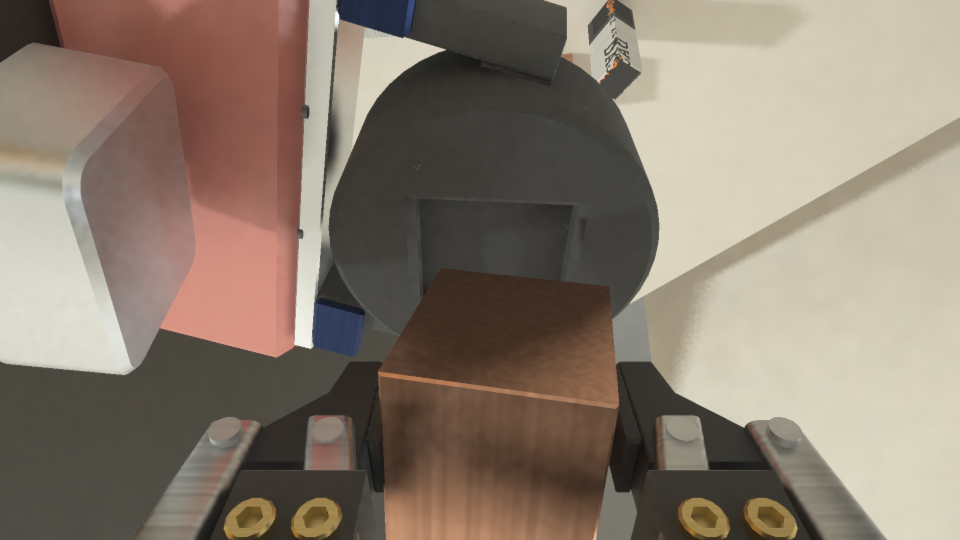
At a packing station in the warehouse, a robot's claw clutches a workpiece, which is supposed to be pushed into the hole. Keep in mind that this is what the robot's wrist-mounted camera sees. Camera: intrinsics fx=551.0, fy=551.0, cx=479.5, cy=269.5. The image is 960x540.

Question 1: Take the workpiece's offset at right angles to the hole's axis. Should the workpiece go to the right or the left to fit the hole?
It should go to the left.

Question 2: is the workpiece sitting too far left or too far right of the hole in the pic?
too far right

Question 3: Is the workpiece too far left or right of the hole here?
right

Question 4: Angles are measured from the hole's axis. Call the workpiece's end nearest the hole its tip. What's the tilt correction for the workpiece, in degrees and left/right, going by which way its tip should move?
8° left

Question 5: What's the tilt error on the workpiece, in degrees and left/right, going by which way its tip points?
8° right

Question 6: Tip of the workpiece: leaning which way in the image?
Right

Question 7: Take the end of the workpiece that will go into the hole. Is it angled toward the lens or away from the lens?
Away from the lens

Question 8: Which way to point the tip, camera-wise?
Toward the camera.

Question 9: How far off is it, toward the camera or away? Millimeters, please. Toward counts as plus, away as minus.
-6.2 mm

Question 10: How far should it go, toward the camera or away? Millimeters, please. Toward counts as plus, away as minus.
+6.2 mm

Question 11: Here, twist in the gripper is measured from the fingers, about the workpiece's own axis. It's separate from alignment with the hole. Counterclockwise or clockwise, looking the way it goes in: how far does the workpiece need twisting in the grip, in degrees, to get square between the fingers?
counterclockwise, 2 degrees
